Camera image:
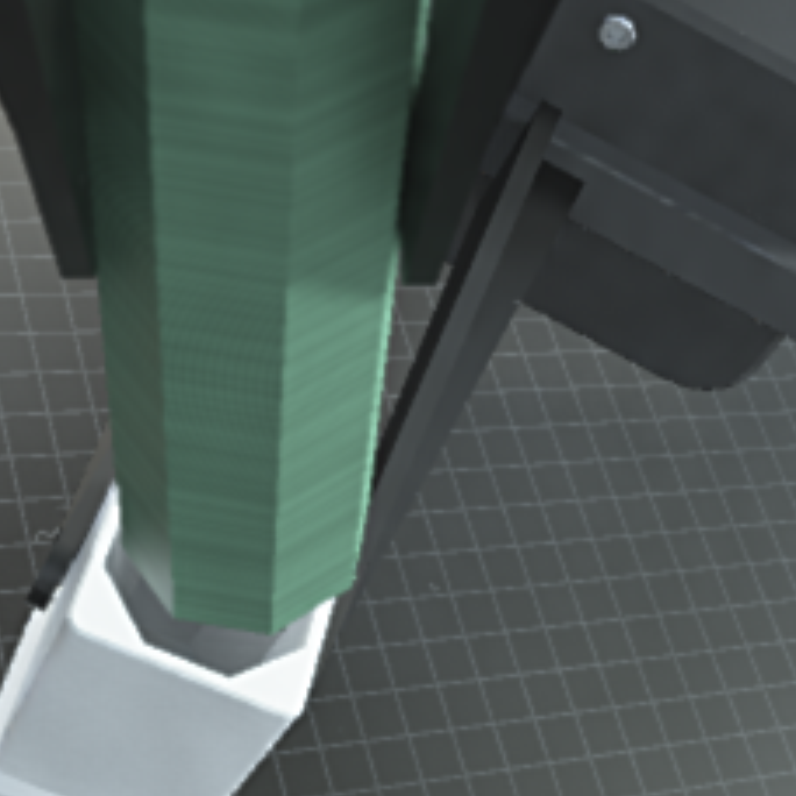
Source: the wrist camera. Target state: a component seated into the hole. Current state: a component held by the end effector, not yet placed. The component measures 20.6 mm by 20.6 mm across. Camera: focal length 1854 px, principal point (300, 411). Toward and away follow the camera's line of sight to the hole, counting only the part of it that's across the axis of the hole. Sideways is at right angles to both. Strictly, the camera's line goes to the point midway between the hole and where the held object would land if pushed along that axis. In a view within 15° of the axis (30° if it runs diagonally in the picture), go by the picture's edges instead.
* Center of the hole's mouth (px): (216, 569)
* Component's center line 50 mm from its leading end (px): (252, 148)
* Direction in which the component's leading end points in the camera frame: [-0.03, 0.56, 0.83]
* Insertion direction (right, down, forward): [-0.33, 0.52, 0.79]
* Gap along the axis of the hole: 1.36 cm
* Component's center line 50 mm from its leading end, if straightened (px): (469, 182)
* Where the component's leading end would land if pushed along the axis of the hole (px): (201, 596)
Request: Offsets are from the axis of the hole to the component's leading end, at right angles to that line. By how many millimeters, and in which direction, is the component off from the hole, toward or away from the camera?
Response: 3.4 mm toward the camera
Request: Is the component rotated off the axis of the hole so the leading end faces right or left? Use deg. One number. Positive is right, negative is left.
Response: 16
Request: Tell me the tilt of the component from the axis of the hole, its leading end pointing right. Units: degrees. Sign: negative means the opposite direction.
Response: 16
